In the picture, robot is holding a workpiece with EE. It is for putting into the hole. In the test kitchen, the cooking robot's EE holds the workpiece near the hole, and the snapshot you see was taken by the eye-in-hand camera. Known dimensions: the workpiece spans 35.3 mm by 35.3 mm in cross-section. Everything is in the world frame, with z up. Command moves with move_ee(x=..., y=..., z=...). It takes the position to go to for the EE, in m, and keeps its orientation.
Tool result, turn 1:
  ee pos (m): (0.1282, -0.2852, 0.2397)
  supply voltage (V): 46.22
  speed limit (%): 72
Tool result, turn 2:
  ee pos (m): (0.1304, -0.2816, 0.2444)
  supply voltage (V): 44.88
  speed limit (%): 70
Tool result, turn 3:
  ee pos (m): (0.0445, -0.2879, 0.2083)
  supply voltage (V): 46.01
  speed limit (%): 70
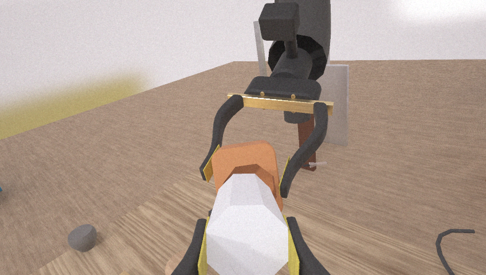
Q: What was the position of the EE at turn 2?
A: (0.1304, -0.2816, 0.2444)
